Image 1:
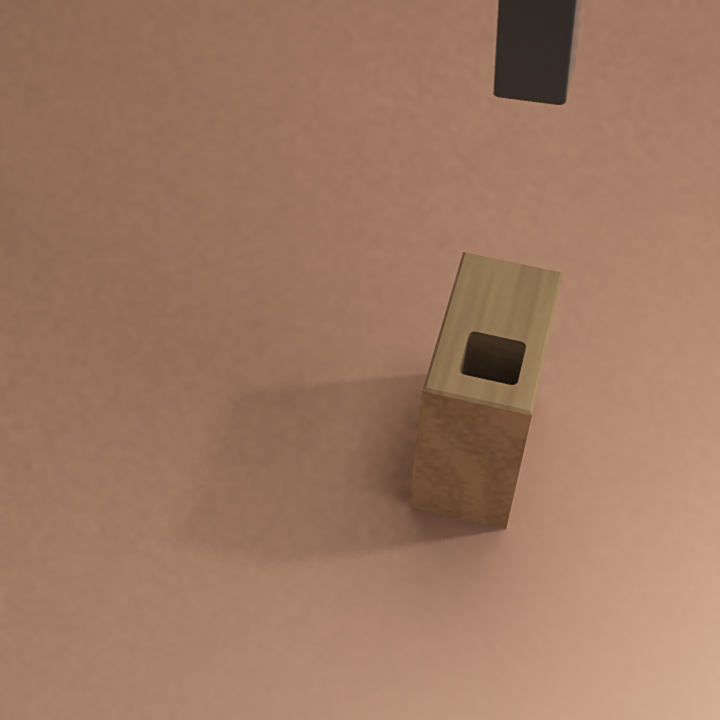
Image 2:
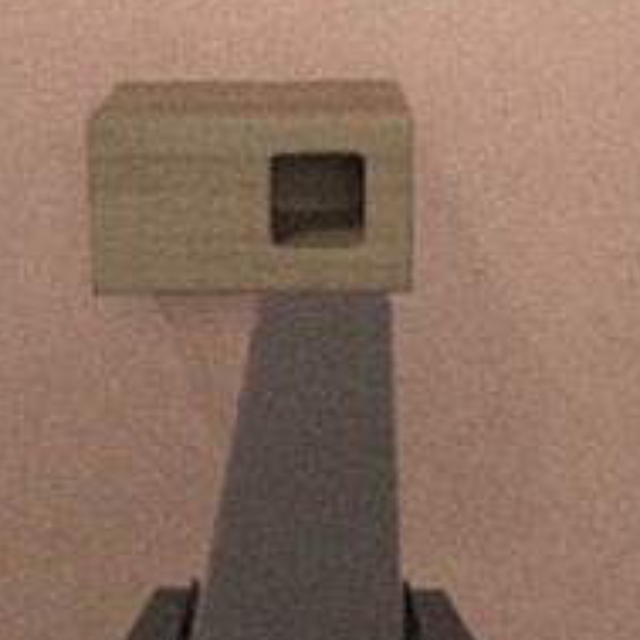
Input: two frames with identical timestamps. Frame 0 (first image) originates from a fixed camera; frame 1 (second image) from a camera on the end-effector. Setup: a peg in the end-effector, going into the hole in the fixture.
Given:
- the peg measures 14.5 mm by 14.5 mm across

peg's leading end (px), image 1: [534, 80]
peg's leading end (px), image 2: [324, 355]
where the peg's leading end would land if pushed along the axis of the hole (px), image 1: [486, 356]
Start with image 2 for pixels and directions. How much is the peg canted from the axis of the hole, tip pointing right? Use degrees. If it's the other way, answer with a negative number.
2
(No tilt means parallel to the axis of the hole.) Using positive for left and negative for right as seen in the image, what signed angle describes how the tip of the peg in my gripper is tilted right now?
-2°
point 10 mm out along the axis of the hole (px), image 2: [318, 212]
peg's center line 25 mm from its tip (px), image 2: [317, 444]
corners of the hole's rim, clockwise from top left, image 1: [469, 330], [527, 342], [517, 386], [457, 373]
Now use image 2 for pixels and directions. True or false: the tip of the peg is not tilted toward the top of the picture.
False
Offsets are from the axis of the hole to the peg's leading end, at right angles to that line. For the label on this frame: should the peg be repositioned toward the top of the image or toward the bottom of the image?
Top
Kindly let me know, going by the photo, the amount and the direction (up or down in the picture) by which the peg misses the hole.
Down, 1.5 mm
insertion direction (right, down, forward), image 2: [0.02, -0.22, 0.97]
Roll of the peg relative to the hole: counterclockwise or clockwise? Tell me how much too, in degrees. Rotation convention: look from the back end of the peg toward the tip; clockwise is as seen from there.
1° clockwise
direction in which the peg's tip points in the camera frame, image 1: [0.03, 0.69, 0.73]
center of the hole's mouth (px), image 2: [317, 200]
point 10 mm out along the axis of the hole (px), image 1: [497, 331]
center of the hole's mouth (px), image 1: [492, 357]
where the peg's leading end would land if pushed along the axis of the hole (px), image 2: [318, 210]
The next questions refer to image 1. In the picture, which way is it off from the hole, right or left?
left
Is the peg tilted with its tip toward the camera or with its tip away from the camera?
It's tilted 2° with its tip toward the camera.
